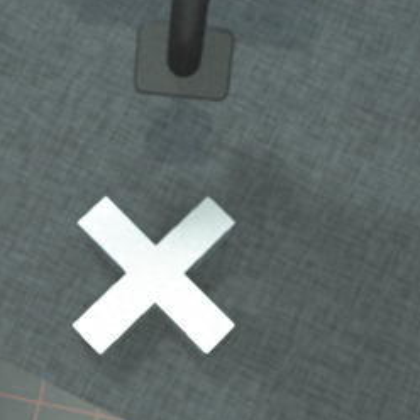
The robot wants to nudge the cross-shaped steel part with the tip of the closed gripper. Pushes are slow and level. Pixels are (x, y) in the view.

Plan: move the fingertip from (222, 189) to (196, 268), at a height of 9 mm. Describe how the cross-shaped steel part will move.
It slides, and turns clockwise by about 20° (seen from above).
